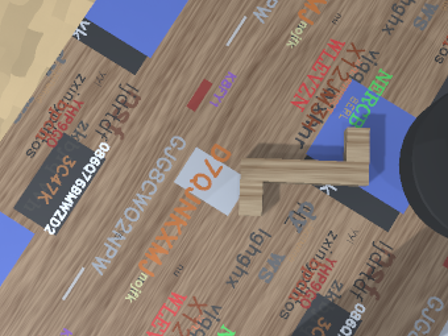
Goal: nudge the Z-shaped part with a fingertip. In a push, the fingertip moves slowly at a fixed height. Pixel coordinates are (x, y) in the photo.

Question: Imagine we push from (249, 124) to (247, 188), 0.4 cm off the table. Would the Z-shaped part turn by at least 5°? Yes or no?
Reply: Yes
